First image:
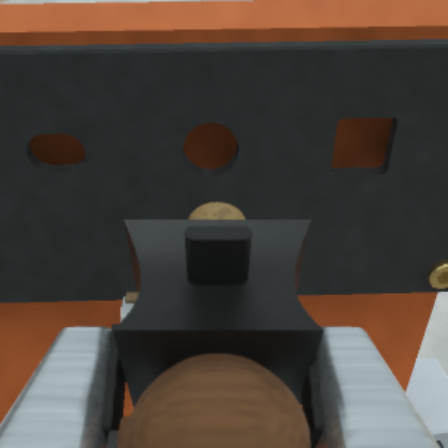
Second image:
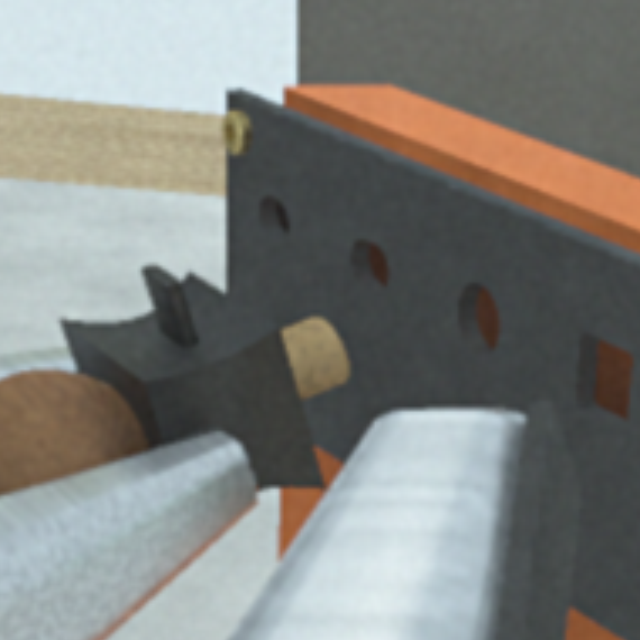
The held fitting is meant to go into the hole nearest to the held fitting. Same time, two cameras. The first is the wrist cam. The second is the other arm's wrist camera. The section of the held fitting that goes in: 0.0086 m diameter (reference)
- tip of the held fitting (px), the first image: (216, 222)
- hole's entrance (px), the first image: (210, 150)
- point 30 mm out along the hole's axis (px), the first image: (217, 247)
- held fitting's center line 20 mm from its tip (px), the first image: (217, 338)
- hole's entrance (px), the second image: (478, 319)
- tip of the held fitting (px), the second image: (330, 349)
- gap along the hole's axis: 21 mm
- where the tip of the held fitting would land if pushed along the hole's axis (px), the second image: (478, 328)
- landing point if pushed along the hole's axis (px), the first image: (211, 157)
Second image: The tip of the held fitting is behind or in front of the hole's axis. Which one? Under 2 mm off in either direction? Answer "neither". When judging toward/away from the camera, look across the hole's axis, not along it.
neither
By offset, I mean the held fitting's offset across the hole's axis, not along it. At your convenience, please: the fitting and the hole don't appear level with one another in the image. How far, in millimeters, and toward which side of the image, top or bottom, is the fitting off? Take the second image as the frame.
Toward the bottom, 1 mm
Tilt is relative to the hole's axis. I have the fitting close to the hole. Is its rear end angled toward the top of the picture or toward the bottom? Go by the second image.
Bottom
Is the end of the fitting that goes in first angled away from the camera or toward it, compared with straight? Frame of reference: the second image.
toward
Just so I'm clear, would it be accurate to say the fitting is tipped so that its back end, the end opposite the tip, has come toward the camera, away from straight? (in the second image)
No
